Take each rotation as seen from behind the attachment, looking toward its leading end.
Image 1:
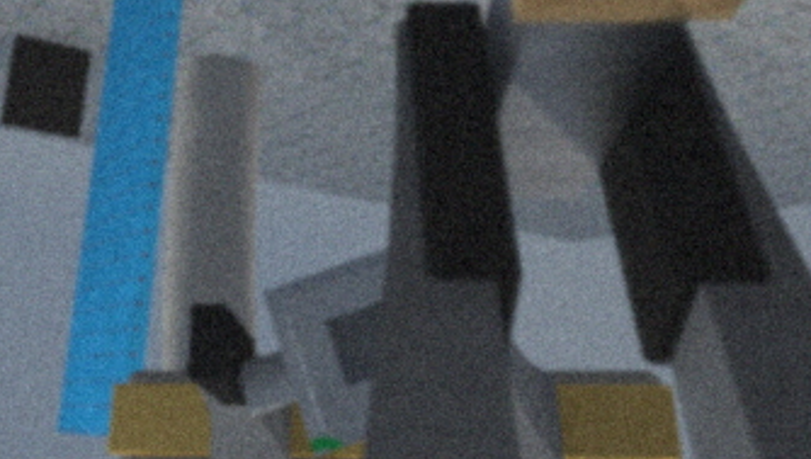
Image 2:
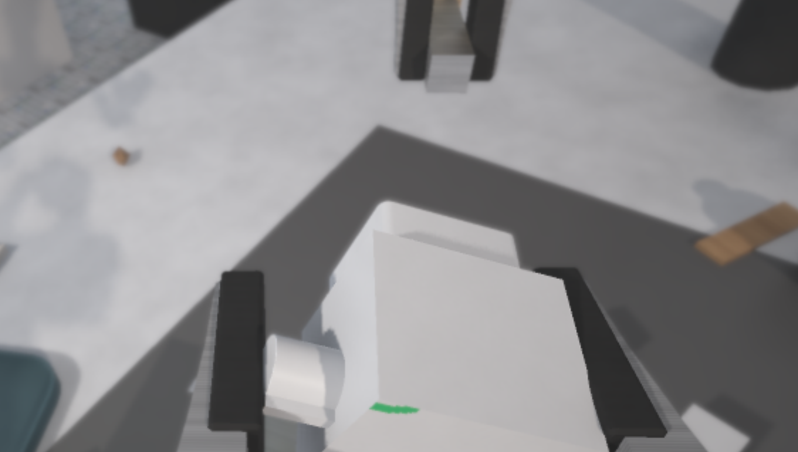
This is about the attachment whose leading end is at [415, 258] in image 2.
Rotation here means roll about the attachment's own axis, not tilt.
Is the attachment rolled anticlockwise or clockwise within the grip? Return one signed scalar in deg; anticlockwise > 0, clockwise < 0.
-18
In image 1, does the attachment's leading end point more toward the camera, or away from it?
Toward
